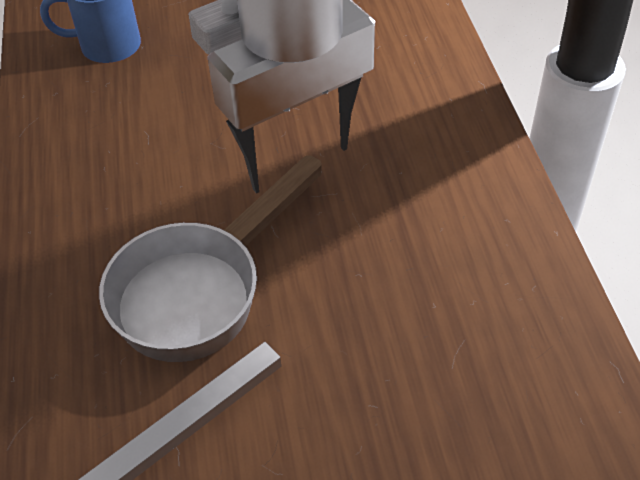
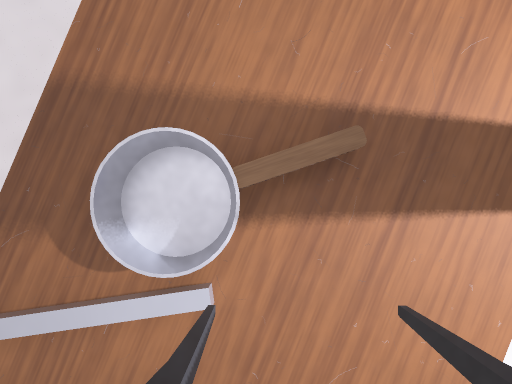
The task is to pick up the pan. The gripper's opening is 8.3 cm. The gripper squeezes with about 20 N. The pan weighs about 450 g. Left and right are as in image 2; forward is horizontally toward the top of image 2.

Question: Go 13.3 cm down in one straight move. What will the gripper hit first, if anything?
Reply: Nothing
